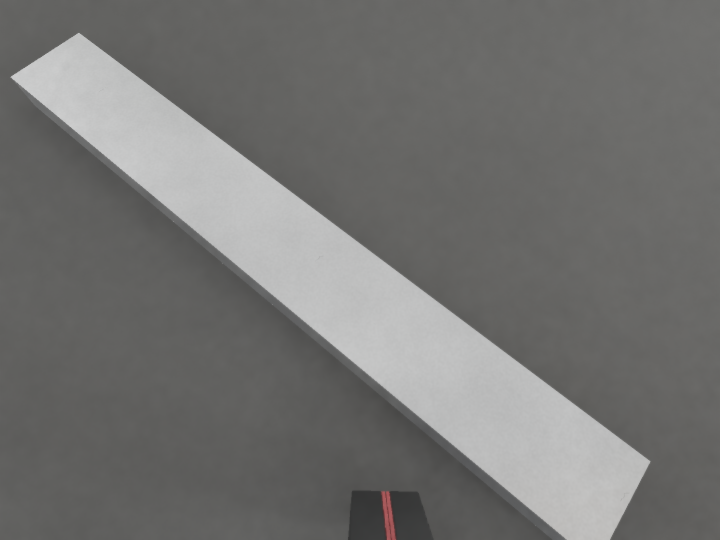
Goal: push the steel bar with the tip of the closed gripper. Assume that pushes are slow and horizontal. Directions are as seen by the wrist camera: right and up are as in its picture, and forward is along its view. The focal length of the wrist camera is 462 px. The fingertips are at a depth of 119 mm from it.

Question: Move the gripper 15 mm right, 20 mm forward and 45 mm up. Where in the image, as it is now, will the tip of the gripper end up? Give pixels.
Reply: (430, 332)

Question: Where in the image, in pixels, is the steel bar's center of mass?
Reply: (282, 248)

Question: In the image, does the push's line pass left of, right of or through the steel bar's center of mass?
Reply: Right of it

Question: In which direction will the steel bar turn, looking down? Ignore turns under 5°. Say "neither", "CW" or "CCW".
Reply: CCW
